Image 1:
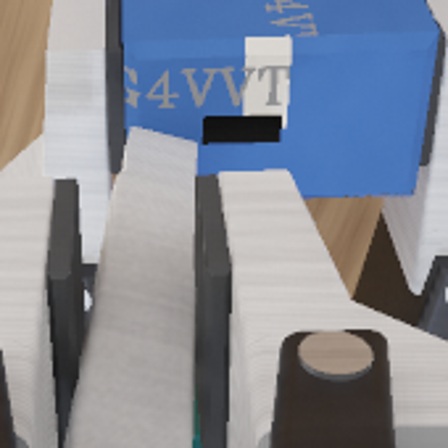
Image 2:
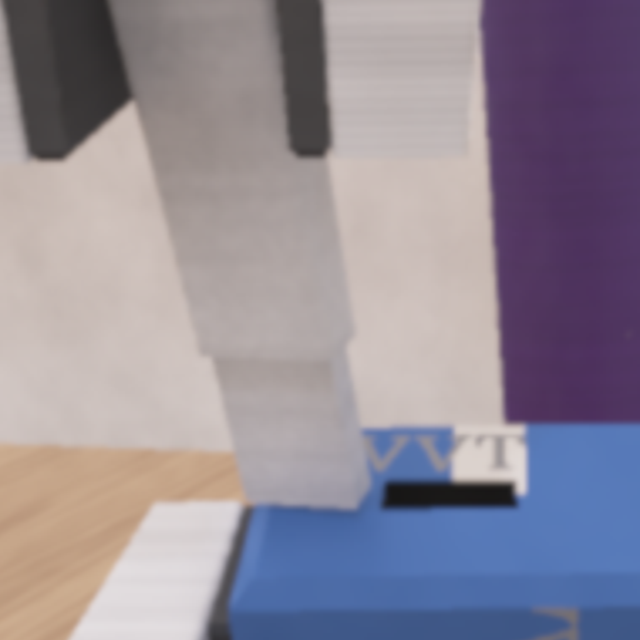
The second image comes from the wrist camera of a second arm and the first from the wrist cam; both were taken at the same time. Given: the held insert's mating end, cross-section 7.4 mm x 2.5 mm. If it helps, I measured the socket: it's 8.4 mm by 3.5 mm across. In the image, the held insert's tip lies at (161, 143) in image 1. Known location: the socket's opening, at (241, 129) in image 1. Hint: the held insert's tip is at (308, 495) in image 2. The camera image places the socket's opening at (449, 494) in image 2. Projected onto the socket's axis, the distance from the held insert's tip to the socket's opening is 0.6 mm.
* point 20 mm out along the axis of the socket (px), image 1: (260, 242)
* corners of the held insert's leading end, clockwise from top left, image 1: (131, 125), (197, 142), (191, 160), (125, 143)
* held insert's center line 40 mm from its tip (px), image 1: (132, 407)
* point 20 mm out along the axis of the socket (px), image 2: (437, 176)
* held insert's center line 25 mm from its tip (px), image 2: (222, 79)
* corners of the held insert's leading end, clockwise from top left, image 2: (261, 482), (371, 488), (358, 509), (246, 502)
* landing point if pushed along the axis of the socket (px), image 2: (309, 504)
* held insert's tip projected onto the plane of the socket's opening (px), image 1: (161, 139)
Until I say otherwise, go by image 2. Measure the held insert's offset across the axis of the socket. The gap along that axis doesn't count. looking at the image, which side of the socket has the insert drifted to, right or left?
left
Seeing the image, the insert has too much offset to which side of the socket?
The left
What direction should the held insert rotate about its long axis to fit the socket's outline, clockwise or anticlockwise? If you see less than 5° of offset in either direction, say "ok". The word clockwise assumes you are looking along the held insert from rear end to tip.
anticlockwise
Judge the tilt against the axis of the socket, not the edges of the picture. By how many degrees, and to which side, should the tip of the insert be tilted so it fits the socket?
5.1° to the left
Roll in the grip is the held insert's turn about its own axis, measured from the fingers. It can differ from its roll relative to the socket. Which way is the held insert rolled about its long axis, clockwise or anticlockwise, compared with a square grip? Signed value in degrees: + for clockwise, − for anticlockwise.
+15.6
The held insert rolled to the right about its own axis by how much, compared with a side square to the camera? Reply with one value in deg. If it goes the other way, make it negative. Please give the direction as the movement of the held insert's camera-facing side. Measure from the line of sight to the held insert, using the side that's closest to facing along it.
-27.5
